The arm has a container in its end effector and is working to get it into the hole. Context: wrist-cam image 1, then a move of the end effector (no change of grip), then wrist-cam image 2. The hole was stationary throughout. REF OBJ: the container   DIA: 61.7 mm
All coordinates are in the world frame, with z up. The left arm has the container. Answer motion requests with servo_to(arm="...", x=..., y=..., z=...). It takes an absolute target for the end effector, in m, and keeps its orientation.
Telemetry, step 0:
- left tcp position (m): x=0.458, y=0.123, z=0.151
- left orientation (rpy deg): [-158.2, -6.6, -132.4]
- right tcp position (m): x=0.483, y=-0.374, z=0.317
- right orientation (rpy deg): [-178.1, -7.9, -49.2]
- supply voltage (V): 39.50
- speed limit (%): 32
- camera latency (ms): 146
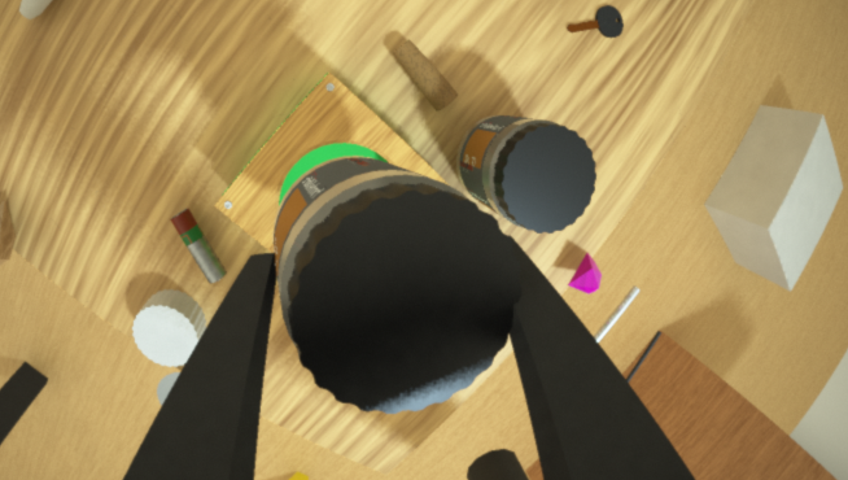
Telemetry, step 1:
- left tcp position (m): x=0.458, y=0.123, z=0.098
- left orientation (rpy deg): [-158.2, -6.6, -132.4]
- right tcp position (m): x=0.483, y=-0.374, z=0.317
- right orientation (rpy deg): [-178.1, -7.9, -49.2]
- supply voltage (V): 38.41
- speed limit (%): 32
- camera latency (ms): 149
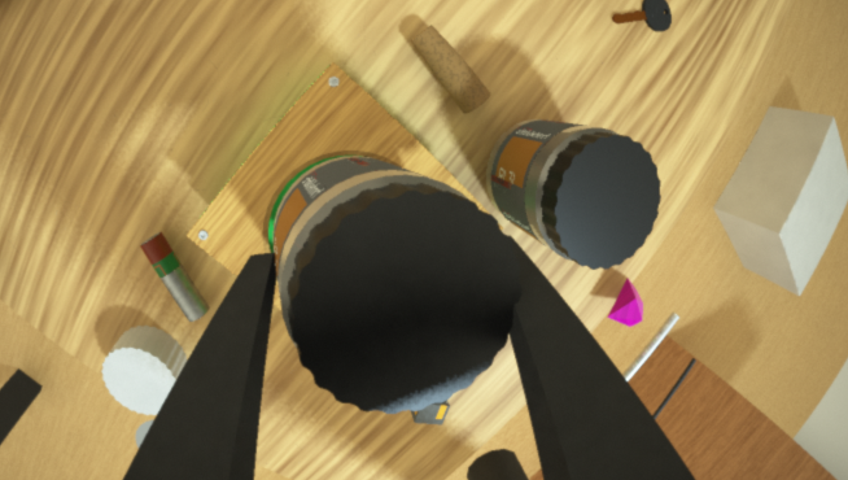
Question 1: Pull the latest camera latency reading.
149 ms
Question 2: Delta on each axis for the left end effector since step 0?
x=0.000, y=0.000, z=-0.053
